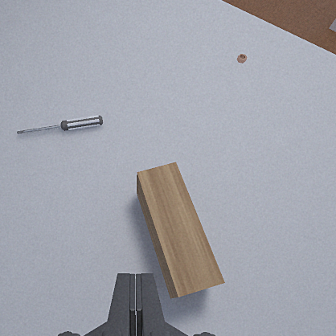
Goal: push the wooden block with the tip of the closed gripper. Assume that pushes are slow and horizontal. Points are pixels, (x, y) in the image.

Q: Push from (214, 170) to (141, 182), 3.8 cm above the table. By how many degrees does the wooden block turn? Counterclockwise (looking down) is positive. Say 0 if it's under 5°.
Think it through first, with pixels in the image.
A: In the image, it goes mostly left.
The center of mass is at (173, 230).
The push's line passes above the center of mass.
Pushing left, above the center of mass, turns it counterclockwise.
Answer: 47
